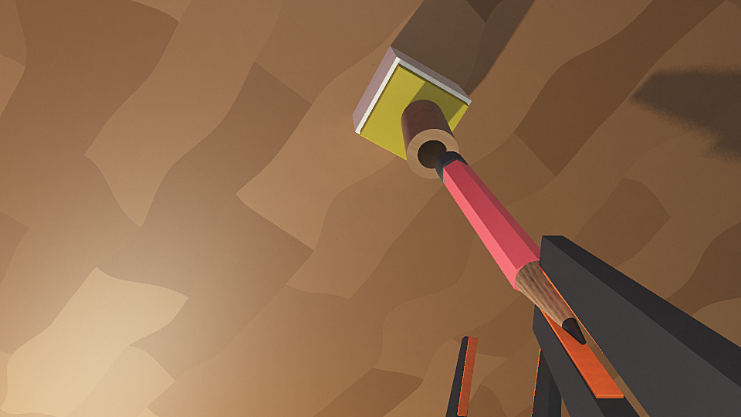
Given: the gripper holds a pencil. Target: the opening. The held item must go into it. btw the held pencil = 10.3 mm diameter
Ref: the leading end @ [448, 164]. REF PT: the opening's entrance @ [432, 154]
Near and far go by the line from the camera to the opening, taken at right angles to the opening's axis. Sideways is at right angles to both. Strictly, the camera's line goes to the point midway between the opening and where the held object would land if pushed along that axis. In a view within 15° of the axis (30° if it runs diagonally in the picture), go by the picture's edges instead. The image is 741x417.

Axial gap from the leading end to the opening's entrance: 9.3 mm
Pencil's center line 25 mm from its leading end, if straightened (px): [459, 192]
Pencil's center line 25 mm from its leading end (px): [469, 192]
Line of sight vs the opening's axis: 20 degrees
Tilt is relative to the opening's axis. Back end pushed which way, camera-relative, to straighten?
Toward the camera.
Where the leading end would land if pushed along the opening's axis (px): [445, 155]
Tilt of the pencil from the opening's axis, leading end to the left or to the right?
Left
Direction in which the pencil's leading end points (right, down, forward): [-0.14, -0.43, 0.89]
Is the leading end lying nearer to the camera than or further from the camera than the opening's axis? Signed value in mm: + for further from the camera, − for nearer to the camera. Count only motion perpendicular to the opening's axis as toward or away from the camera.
2.0
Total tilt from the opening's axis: 8 degrees
